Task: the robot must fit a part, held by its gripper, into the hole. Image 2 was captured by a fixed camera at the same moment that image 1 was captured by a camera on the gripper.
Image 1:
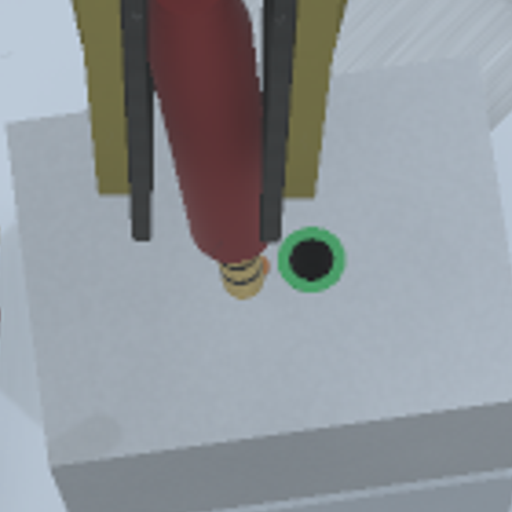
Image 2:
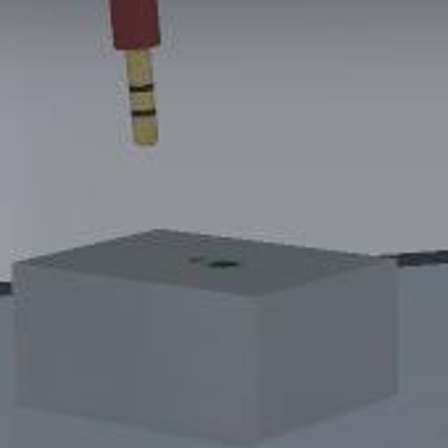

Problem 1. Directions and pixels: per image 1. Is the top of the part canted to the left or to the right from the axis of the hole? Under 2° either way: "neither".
neither
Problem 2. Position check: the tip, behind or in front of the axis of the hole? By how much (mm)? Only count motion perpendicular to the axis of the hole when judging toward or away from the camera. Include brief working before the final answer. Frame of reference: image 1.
Image 1: tip at [243, 280], hole at [311, 259]
Image 2: tip at [146, 144], hole at [223, 264]
Let g be the gap along the axis, d the offset away from image 1's camera, and s the offset to the right in image 1
s ≈ -6.0 mm
In image 1 it looks -1.4 mm out along the axis: 0.4 g + 0.92 d + 0.03 s = -1.4
In image 2 it looks 16.9 mm out along the axis: 0.98 g + 0.14 d - 0.13 s = 16.9
Solving: g = 17.7 mm, d = -9.0 mm
Answer: 9.0 mm in front
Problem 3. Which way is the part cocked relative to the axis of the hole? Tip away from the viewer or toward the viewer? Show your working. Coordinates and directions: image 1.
If it were straight, the part would be seen about 23° from end-on
It's seen about 19° from end-on
Its top leans 23 - 19 = 4° toward the viewer, so its tip points away from the viewer
Answer: Away
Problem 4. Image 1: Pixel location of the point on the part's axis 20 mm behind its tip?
[227, 191]
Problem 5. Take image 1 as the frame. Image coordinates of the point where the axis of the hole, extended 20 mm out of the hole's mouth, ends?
[309, 159]
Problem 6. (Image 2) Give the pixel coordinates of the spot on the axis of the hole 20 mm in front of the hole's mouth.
[221, 124]
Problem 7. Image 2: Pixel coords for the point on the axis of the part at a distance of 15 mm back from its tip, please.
[136, 38]
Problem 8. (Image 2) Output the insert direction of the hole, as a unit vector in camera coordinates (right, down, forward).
[0.02, 0.99, 0.15]
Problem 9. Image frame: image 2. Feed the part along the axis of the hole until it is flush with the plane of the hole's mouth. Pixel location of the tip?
[149, 269]
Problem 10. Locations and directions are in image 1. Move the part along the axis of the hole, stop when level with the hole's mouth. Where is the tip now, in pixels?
[251, 359]
